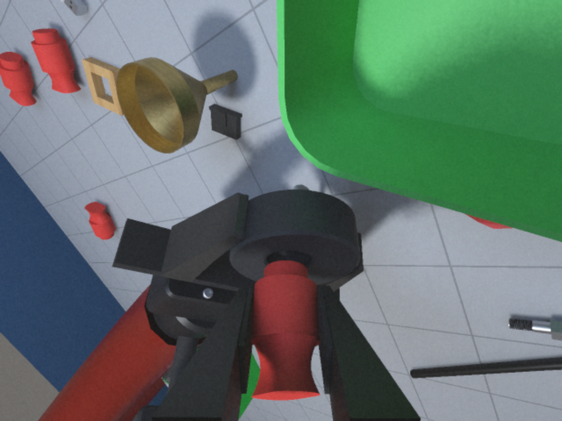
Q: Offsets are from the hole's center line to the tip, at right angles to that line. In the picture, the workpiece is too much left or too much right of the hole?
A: Too much left
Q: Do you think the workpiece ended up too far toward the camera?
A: Yes
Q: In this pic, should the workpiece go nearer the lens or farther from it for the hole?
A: Farther
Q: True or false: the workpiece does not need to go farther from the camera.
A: False
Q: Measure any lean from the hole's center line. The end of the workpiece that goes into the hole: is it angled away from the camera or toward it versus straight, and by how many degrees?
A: Away from the camera, 2.1°
